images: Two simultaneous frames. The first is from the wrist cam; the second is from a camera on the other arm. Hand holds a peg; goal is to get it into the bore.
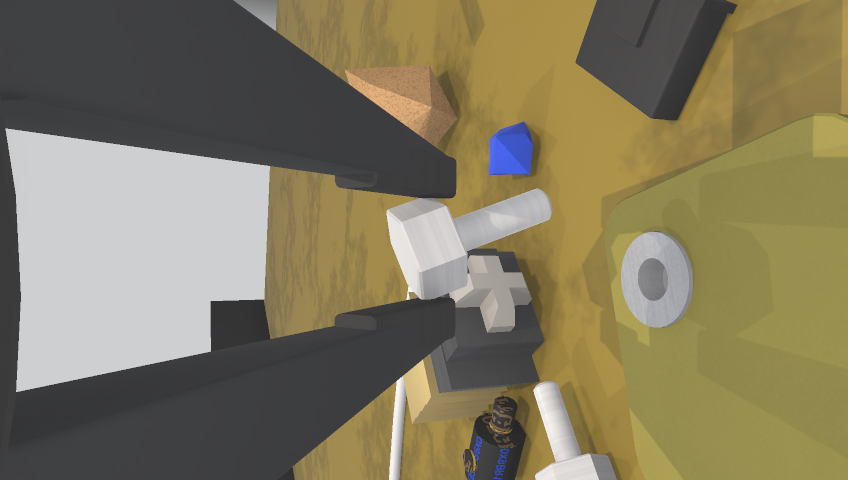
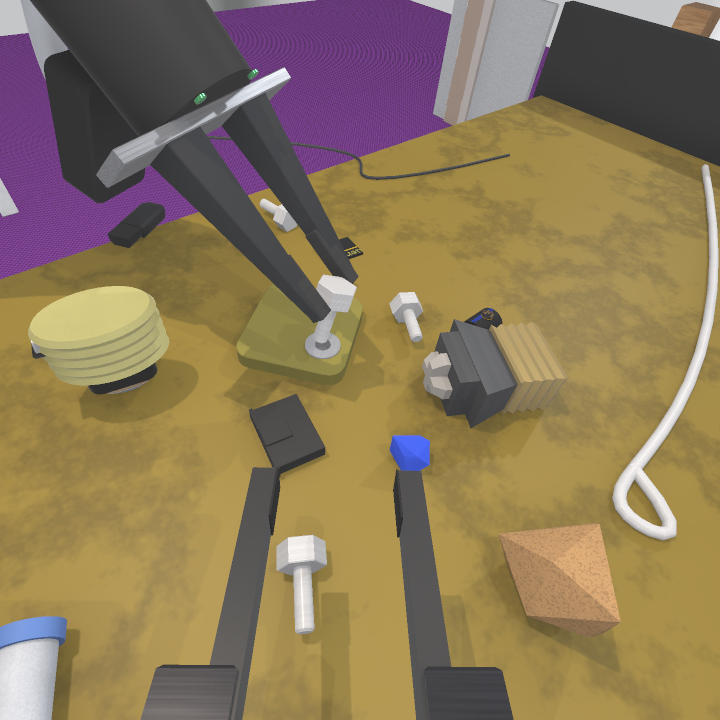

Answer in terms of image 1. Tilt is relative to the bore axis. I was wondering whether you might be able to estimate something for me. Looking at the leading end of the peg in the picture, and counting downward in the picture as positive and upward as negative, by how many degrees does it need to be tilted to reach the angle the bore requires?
+20.0°
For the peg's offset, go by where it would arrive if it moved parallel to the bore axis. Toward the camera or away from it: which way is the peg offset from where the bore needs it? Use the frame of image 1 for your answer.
Away
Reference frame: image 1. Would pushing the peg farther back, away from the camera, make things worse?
Yes
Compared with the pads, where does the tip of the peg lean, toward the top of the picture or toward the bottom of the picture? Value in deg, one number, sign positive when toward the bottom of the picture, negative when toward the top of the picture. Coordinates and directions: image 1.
-20.1
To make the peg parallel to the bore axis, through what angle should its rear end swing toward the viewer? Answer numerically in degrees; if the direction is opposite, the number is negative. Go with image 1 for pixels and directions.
6.7
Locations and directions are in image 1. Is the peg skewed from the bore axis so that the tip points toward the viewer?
yes
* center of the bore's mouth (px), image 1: [652, 279]
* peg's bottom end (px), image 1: [545, 203]
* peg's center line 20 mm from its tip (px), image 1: [467, 232]
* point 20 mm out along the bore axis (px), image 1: [579, 281]
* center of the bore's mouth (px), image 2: [322, 344]
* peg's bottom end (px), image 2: [319, 340]
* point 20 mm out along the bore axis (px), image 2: [323, 321]
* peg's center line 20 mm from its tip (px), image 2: [329, 309]
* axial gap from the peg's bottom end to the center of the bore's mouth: 24.4 mm
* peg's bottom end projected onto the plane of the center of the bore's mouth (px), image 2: [319, 367]
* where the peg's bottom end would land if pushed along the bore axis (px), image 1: [631, 205]
